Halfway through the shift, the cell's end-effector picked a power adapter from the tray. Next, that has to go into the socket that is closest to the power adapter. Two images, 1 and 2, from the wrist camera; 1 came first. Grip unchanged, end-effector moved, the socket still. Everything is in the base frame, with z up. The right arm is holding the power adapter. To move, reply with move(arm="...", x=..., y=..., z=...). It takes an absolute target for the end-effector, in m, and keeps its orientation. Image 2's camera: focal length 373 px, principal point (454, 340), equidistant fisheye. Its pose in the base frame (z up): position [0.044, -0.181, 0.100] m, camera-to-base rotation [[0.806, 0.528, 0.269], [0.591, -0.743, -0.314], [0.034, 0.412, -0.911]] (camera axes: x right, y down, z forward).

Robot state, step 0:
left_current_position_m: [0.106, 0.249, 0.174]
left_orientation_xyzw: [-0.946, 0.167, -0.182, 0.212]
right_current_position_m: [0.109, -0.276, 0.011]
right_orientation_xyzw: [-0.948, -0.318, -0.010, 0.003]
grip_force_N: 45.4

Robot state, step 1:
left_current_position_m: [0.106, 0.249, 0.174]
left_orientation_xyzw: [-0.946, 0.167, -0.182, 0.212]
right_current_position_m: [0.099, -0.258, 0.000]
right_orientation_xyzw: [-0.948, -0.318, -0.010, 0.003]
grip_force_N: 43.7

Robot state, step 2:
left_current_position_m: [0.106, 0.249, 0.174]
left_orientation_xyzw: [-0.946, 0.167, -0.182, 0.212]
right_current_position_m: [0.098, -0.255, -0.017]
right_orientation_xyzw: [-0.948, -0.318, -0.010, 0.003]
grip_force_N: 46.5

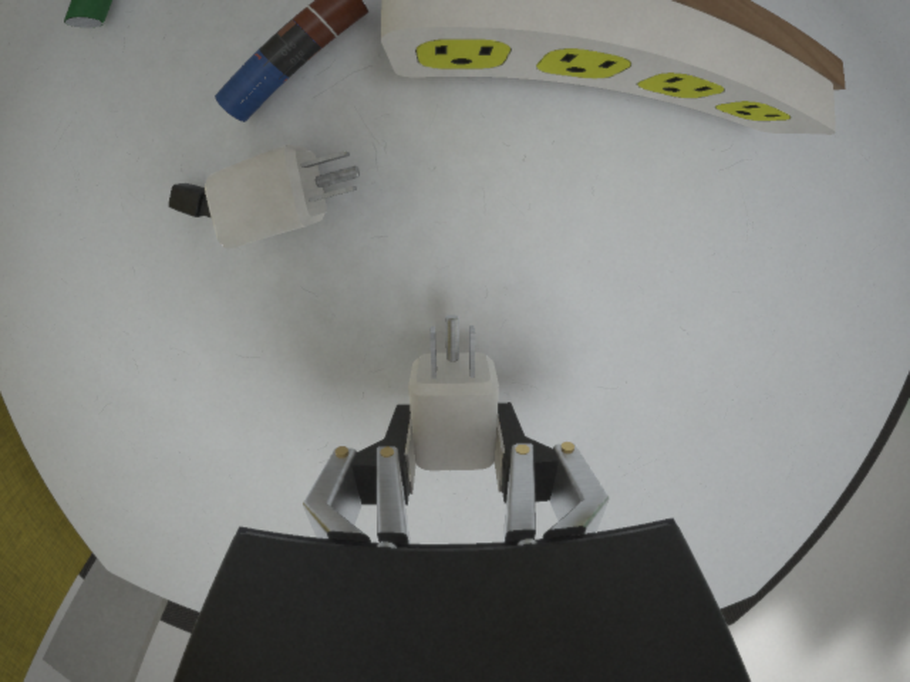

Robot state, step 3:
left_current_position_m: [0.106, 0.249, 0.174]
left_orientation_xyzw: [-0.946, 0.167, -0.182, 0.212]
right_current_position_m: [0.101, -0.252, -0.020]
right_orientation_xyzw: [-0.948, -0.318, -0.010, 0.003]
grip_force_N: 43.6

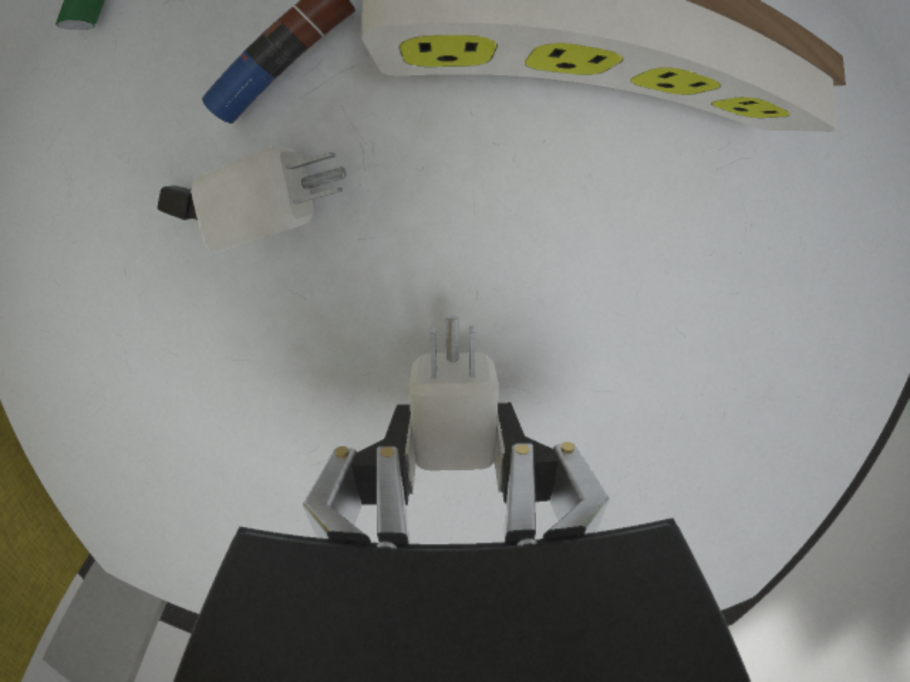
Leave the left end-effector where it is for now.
move(arm="left", x=0.106, y=0.249, z=0.174)
